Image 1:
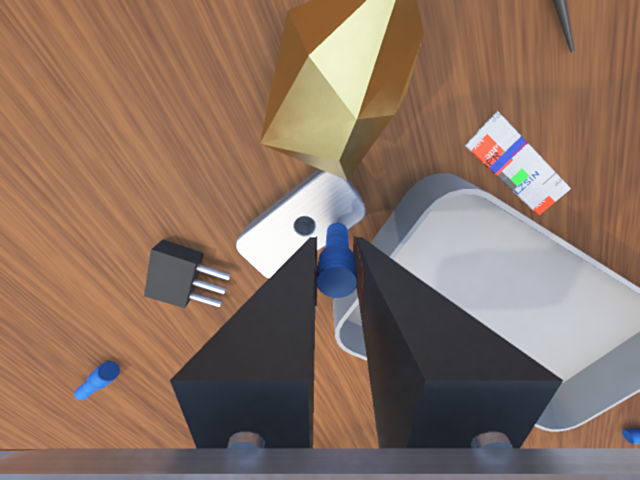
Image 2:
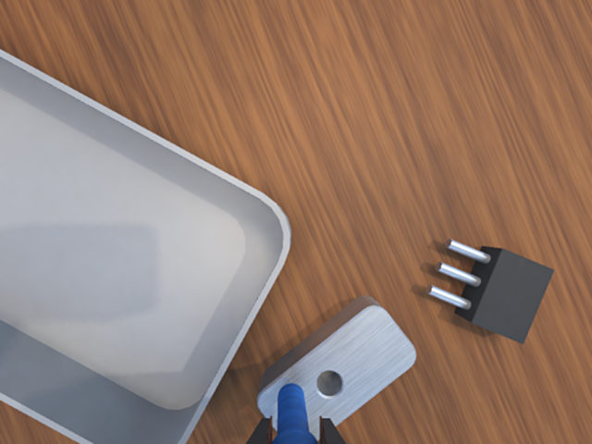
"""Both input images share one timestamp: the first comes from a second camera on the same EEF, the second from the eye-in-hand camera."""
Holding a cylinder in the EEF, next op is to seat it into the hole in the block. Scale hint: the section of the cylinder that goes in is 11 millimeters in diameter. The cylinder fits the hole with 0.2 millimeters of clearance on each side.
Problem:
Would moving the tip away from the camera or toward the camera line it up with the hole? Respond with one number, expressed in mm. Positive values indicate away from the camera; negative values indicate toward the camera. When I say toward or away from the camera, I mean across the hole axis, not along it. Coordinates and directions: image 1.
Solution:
0.1
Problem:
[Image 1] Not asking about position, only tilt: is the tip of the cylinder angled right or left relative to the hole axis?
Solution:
right
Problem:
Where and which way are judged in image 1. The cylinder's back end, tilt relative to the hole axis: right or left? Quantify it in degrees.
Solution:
left, 4°
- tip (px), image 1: (337, 232)
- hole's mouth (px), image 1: (304, 226)
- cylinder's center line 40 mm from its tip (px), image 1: (336, 280)
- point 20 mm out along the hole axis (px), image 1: (302, 244)
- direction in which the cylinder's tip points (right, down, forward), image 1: [0.06, -0.48, 0.87]
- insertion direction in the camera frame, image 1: [0.00, -0.46, 0.89]
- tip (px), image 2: (291, 396)
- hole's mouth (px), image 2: (329, 384)
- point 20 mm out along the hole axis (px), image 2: (337, 420)
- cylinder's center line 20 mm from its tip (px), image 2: (293, 436)
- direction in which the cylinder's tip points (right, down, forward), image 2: [-0.06, 0.03, 1.00]
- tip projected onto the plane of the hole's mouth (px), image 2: (291, 384)
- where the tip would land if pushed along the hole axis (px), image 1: (336, 226)
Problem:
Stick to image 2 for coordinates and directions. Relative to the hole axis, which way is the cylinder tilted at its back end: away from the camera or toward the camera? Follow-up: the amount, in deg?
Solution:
toward, 1°
